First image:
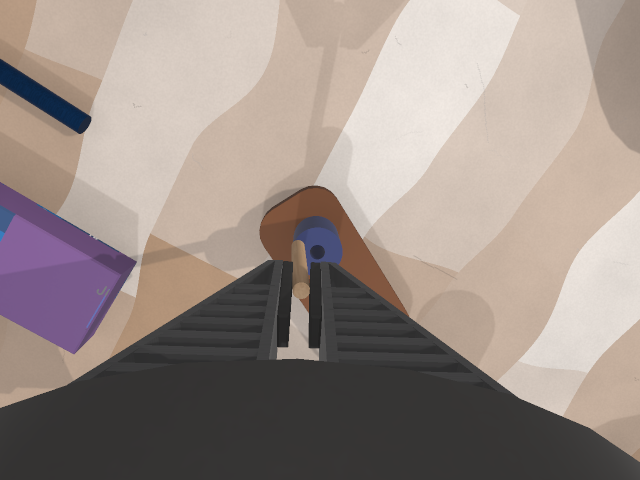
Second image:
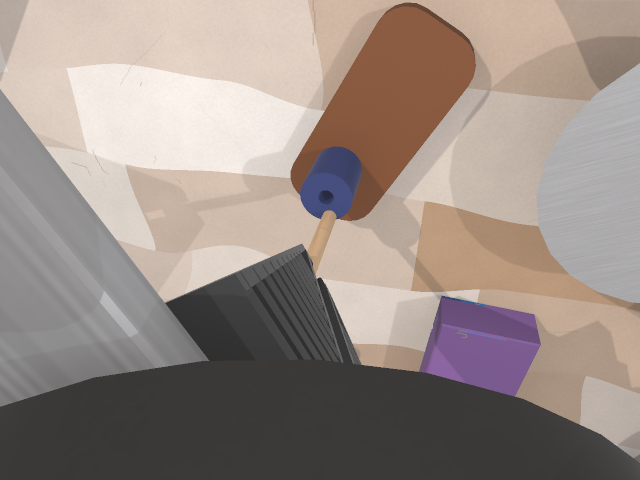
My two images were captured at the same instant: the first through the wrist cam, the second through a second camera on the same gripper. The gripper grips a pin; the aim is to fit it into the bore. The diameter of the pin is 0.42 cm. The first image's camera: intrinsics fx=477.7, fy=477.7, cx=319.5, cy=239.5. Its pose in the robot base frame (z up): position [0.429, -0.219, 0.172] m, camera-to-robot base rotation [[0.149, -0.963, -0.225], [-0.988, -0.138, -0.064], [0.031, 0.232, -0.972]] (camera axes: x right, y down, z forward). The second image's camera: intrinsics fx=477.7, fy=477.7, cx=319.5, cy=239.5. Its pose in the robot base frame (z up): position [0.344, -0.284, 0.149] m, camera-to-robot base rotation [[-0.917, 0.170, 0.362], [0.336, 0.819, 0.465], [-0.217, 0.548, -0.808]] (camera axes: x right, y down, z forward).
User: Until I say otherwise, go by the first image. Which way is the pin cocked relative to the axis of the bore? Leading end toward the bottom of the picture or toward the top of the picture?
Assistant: Up
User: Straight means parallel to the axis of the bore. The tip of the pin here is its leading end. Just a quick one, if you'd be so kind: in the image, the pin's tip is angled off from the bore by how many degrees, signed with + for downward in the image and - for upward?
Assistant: -2°
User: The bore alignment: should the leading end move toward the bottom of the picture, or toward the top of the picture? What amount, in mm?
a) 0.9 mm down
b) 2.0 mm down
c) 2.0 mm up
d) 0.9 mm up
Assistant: b
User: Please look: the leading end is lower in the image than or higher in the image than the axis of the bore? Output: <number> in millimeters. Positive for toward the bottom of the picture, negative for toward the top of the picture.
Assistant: -2.0
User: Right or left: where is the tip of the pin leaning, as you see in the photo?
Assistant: left
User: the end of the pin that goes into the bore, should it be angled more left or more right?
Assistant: right
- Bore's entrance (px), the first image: [317, 252]
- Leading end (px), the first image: [298, 246]
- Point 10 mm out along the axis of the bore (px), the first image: [318, 260]
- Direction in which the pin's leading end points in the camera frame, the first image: [-0.06, -0.27, 0.96]
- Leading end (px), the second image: [329, 216]
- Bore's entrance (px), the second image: [326, 197]
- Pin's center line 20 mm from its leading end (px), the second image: [315, 251]
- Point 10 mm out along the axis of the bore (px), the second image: [318, 214]
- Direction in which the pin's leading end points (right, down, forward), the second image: [0.20, -0.51, 0.84]
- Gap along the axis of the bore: 0.3 mm
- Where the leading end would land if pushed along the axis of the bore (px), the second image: [329, 216]
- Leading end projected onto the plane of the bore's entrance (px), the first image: [298, 246]
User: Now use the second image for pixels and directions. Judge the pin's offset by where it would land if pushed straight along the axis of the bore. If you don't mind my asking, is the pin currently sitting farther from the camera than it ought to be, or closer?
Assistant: farther
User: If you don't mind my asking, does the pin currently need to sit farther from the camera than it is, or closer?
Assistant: closer
